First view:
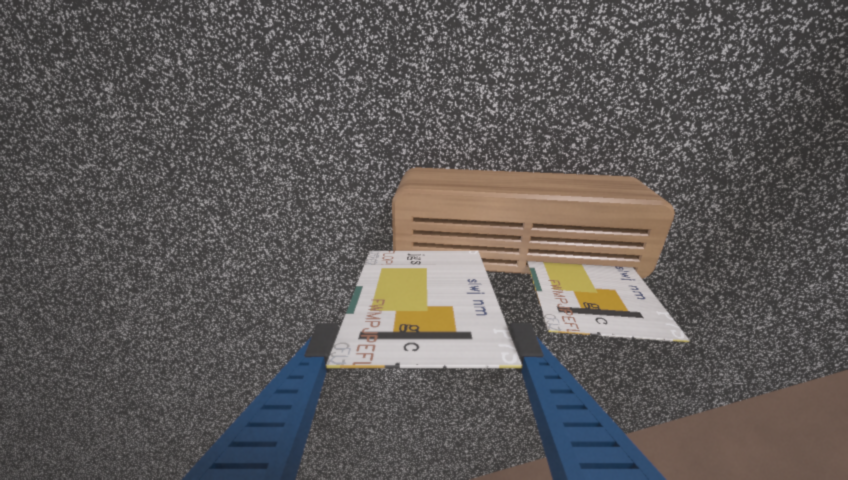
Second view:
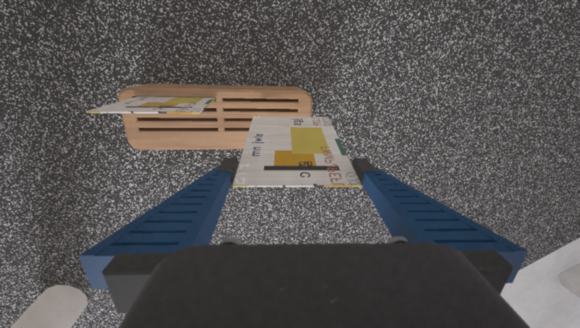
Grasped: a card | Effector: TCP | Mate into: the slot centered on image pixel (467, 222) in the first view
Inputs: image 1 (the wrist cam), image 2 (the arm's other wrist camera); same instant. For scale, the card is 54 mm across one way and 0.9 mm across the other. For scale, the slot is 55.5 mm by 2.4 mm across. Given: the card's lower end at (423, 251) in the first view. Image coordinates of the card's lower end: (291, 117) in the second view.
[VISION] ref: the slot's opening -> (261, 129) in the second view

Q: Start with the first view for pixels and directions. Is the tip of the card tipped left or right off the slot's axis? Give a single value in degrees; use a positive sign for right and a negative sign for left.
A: -5
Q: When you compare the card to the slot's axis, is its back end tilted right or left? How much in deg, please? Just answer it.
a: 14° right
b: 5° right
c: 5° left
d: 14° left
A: b
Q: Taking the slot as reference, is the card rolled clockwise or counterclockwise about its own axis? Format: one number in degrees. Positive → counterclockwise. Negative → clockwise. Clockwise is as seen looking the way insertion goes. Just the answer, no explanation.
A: 1
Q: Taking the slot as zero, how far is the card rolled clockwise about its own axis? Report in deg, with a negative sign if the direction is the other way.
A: -1
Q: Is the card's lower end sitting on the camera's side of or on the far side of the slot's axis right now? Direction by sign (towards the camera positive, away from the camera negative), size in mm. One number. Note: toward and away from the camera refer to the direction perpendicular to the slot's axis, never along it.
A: -12.5
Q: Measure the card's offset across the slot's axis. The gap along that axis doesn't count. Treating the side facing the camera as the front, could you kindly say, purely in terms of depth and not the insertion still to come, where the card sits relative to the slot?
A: Behind it
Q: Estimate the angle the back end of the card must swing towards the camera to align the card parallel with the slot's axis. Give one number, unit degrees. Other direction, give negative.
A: -8
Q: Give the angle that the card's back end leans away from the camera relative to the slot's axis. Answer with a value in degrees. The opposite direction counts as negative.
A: -8
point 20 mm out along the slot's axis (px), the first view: (467, 241)
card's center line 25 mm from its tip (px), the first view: (423, 272)
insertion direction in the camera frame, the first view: [0.09, -0.47, 0.88]
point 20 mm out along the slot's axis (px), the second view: (262, 136)
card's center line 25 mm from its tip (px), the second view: (292, 130)
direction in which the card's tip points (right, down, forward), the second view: [-0.03, -0.50, 0.86]
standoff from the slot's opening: 10.8 mm
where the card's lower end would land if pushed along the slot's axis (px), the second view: (289, 114)
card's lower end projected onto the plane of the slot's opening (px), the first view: (425, 241)
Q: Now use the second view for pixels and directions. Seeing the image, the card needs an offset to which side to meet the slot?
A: The left
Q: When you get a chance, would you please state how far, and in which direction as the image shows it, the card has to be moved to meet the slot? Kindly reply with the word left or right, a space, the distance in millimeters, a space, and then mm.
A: left 21.2 mm
